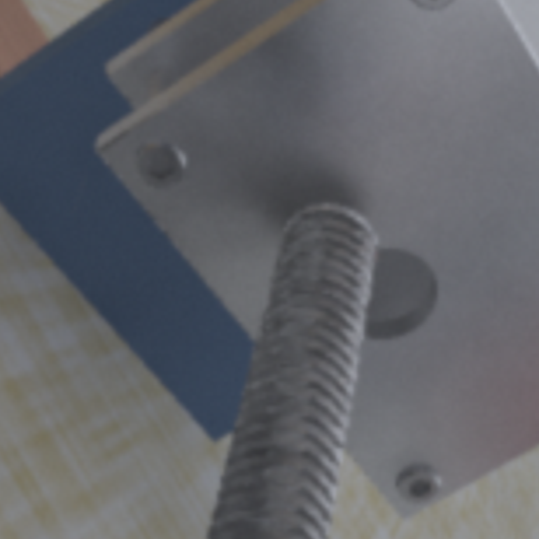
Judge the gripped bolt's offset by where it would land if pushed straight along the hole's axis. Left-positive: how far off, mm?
4.9 mm

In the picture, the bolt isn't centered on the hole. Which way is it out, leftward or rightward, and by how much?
Leftward, 4.9 mm

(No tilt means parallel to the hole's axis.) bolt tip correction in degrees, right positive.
-16

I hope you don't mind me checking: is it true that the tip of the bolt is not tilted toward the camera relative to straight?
No

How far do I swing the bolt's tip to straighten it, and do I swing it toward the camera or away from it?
9°, away from the camera

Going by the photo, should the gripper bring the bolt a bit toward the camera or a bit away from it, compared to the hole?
A bit away from the camera, 11.9 mm.

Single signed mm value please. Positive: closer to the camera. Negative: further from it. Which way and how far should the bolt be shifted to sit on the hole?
-11.9
